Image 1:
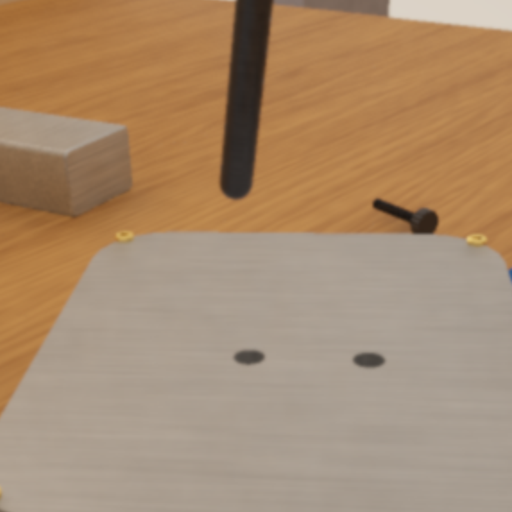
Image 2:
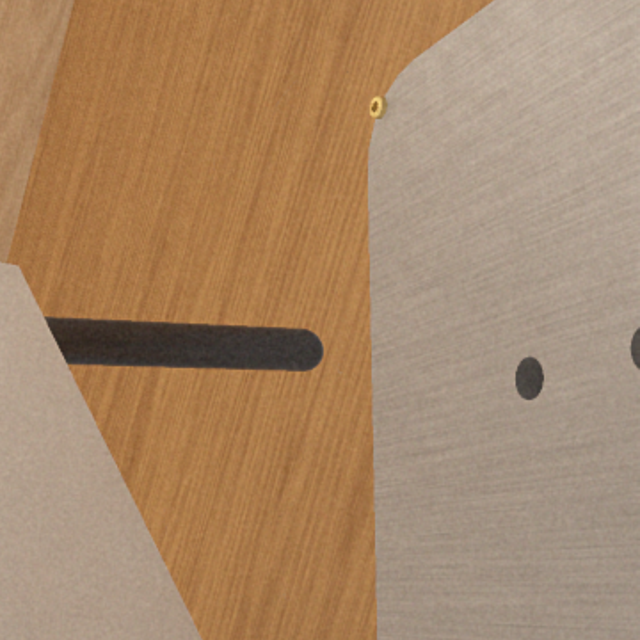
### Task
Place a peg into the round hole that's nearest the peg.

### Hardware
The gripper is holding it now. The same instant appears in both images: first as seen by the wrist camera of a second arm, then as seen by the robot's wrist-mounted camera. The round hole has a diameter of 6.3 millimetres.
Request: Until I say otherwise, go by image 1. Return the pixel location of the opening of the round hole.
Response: (249,357)
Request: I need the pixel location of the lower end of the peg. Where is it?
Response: (234,197)
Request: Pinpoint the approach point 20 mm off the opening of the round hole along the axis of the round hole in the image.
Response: (246,262)
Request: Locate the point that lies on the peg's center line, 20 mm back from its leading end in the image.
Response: (245,90)
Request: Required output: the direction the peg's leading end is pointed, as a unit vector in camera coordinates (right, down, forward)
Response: [-0.08, 0.72, 0.69]
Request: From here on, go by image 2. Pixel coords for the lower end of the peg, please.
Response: (318,350)
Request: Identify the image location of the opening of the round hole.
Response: (529,378)
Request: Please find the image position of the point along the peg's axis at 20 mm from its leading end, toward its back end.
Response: (198,345)
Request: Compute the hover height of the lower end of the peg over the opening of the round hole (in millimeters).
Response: 33
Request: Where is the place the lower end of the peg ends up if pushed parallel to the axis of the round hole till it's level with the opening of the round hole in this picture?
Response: (522,391)
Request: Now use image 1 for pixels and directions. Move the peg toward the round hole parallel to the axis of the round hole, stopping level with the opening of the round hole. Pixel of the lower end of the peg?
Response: (239,360)
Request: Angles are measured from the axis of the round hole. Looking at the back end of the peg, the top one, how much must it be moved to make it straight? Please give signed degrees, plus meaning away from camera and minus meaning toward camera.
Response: +11°
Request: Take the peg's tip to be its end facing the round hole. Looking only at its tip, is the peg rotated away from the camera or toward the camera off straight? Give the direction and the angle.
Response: Away from the camera, 11°
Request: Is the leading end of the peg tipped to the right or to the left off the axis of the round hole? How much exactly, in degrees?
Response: 7° left
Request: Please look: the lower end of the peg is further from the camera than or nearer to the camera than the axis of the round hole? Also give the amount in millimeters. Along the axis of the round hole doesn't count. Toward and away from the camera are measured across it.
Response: 1 mm nearer
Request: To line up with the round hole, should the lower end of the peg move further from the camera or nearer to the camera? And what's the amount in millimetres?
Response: 1 mm further
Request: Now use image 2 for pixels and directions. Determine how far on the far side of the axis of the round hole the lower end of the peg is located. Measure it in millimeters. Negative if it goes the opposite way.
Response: +1
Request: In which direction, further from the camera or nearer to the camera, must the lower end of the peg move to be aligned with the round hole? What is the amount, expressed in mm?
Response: 1 mm nearer
